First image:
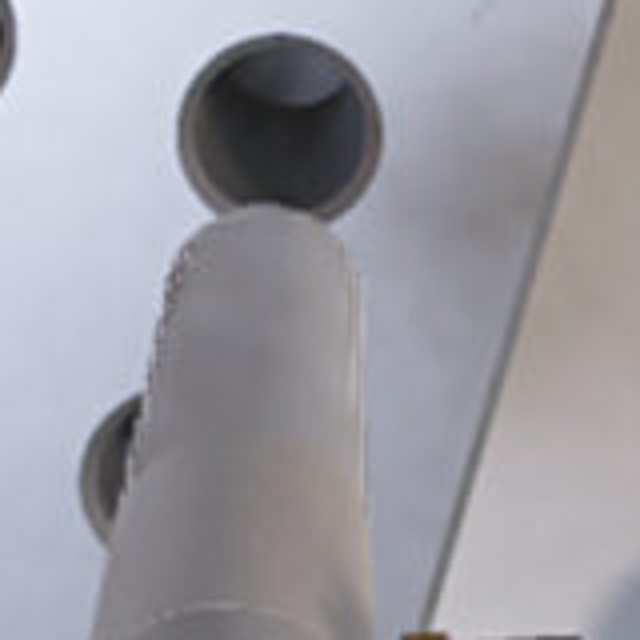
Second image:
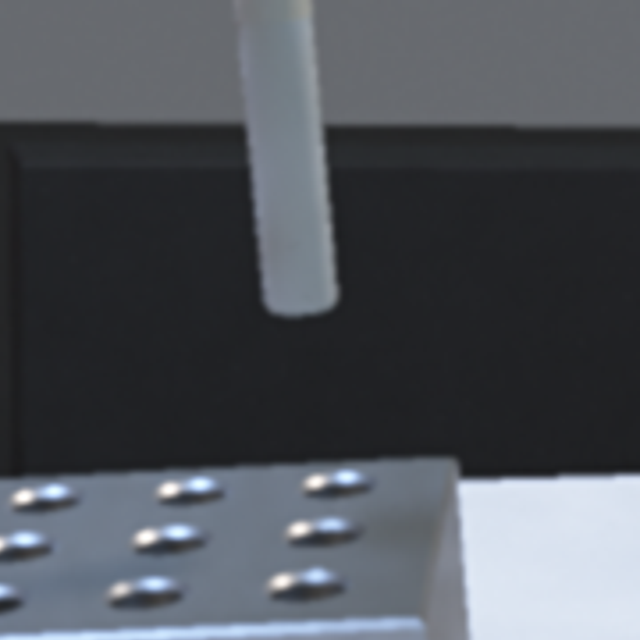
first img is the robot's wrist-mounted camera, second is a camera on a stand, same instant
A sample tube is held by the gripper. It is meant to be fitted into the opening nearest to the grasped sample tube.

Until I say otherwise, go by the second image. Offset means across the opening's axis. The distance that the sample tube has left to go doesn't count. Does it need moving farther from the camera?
Yes.
